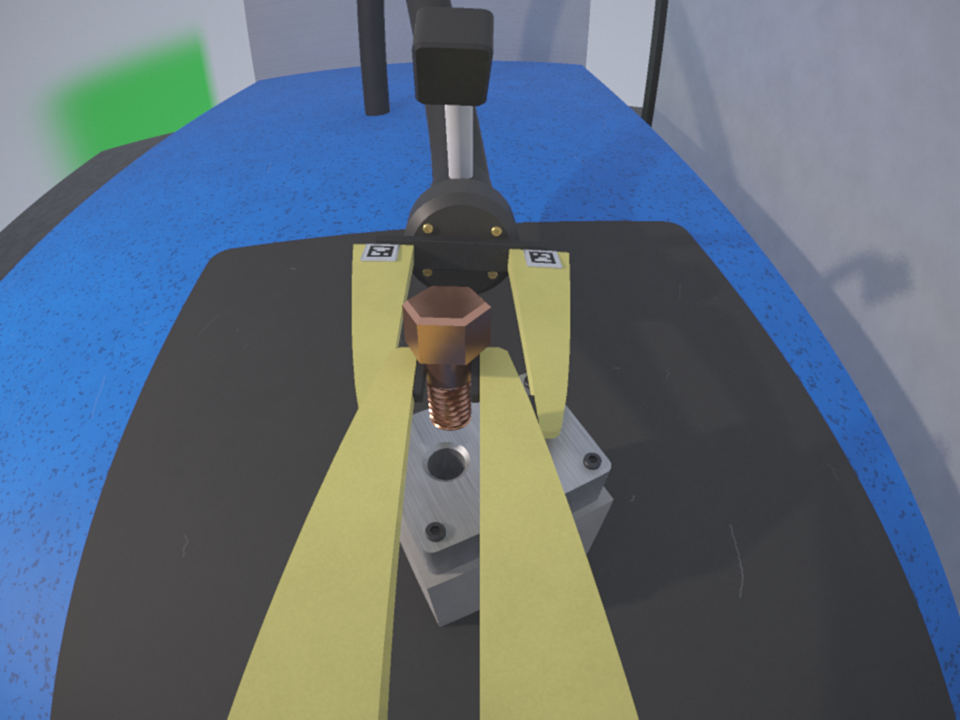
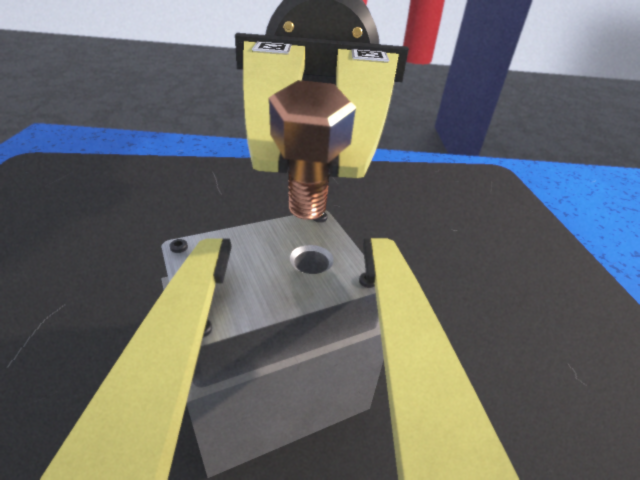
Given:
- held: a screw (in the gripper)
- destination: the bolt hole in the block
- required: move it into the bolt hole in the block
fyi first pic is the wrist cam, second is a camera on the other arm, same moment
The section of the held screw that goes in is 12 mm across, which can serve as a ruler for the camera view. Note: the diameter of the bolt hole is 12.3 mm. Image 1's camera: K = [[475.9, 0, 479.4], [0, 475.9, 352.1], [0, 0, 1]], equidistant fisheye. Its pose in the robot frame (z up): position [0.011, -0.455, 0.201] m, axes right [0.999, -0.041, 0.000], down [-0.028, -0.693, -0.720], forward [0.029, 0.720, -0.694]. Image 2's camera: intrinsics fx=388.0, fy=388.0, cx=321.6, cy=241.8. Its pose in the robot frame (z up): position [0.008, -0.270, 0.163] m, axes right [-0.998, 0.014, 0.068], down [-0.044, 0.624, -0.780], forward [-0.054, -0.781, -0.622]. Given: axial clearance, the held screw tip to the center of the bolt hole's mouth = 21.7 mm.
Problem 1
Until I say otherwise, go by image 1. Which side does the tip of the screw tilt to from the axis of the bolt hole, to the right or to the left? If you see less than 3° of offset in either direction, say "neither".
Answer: neither

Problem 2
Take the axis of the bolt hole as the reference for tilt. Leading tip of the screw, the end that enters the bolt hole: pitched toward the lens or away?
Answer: Toward the lens

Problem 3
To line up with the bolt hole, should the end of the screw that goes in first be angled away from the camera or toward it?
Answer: away
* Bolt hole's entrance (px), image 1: [446, 461]
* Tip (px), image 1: [450, 417]
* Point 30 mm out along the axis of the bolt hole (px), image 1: [440, 400]
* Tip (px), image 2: [307, 207]
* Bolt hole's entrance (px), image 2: [311, 258]
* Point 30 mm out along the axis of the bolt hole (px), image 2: [317, 183]
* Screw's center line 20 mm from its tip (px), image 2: [309, 154]
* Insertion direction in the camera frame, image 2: [-0.07, 0.78, 0.62]
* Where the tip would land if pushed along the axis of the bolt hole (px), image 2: [304, 259]
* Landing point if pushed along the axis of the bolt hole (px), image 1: [454, 459]
